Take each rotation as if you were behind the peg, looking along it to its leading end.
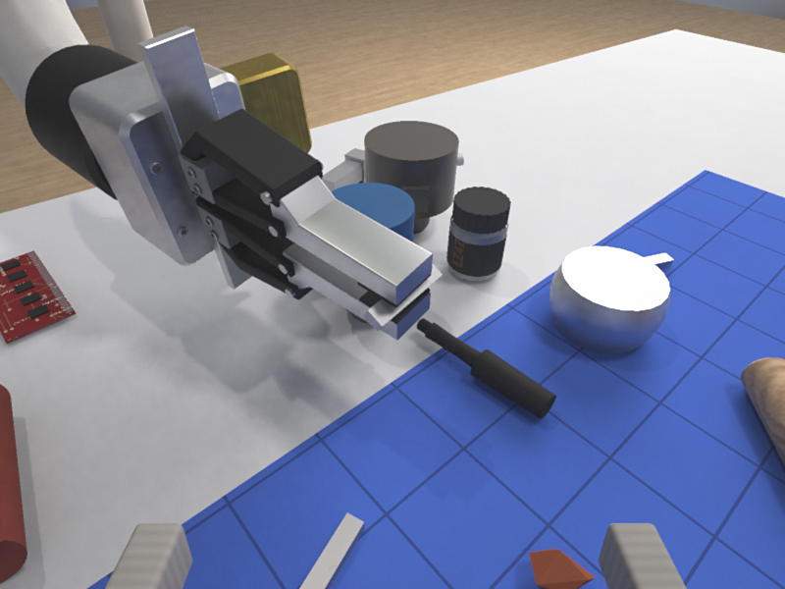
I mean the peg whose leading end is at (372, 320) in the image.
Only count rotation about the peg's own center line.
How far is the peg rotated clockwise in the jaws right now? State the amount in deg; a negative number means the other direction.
-27.8
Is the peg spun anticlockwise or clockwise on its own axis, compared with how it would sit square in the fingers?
anticlockwise
